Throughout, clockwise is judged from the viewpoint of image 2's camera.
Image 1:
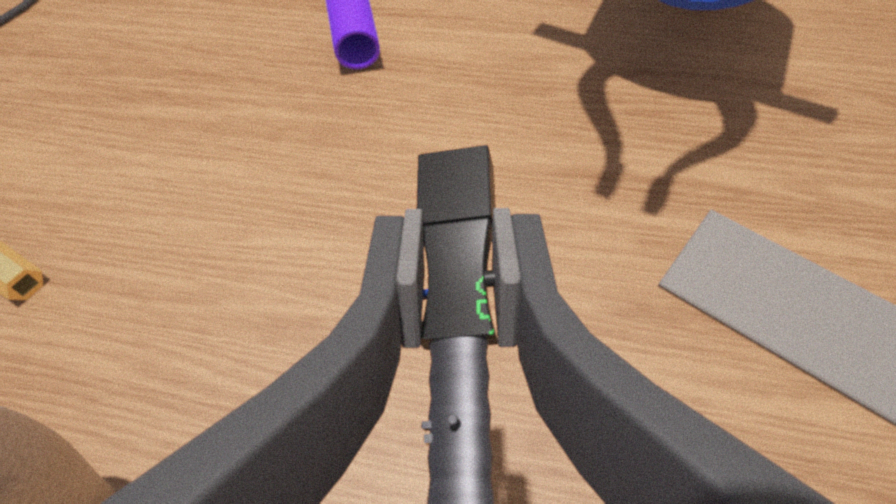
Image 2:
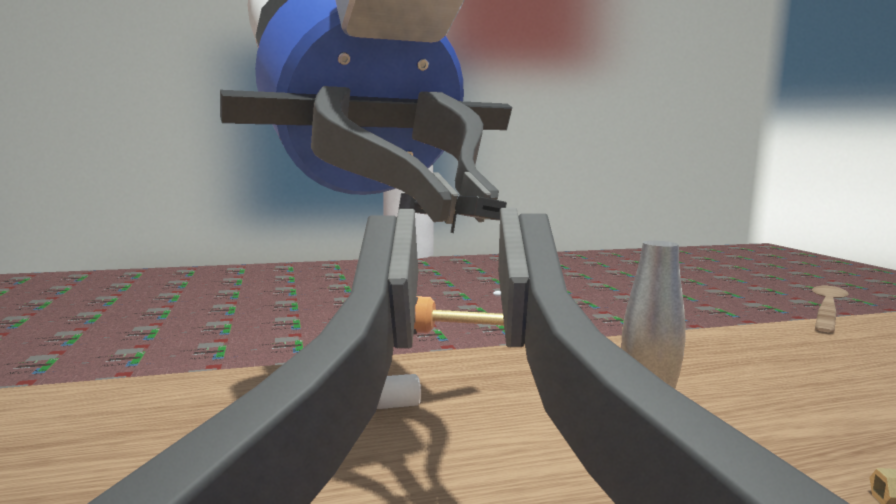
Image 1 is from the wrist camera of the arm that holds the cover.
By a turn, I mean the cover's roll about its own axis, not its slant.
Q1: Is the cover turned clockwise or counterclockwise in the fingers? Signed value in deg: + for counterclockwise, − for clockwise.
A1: -11.2
